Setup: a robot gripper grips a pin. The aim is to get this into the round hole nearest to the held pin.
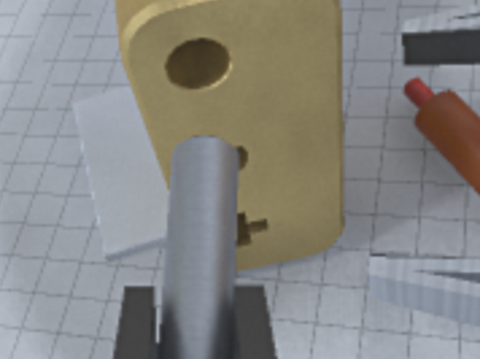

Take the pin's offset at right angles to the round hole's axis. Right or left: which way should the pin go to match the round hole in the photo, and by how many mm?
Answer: Right, 1 mm
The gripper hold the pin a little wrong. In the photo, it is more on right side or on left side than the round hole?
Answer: Left side
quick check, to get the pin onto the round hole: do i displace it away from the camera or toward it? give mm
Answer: toward the camera, 2 mm
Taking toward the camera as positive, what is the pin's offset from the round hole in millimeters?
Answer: -2 mm
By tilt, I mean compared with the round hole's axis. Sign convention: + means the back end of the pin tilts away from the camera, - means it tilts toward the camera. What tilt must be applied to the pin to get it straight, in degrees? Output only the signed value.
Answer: -5
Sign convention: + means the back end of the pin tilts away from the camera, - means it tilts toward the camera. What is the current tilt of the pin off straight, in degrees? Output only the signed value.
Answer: +5
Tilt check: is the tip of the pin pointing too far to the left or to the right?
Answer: right
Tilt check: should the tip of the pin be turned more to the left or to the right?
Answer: left
